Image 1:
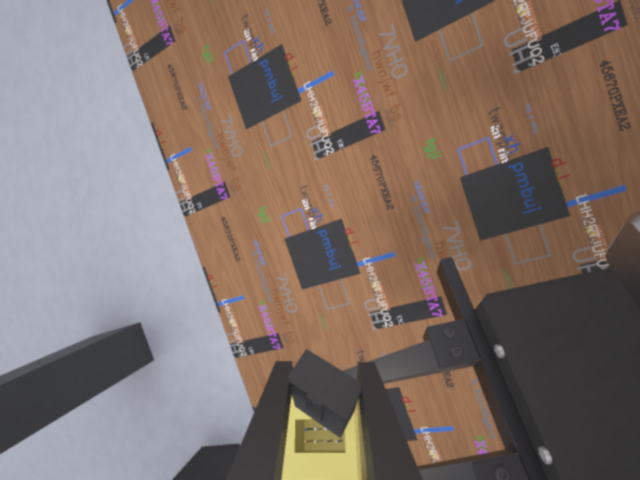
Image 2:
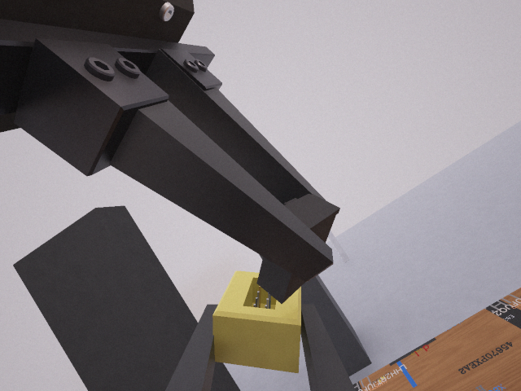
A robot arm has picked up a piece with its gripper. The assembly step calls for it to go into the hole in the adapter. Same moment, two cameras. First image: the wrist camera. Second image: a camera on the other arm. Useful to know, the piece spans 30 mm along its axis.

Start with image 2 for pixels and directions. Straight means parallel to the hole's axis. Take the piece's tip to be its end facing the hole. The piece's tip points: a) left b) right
a
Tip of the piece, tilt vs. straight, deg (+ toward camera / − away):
-16.8°
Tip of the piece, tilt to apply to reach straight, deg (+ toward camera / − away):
16.8°
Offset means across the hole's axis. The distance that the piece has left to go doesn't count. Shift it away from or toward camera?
Away
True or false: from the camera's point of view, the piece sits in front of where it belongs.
True
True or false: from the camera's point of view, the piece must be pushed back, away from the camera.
True
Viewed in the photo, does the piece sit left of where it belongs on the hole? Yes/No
No
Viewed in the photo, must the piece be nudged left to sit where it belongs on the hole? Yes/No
Yes
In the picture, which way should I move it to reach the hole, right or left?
left
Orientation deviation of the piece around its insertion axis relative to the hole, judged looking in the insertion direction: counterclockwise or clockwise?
clockwise
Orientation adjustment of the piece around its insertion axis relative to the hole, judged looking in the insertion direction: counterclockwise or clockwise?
counterclockwise
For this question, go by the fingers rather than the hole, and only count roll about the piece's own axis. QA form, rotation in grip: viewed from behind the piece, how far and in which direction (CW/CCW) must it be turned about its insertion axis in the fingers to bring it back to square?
31.0° CCW
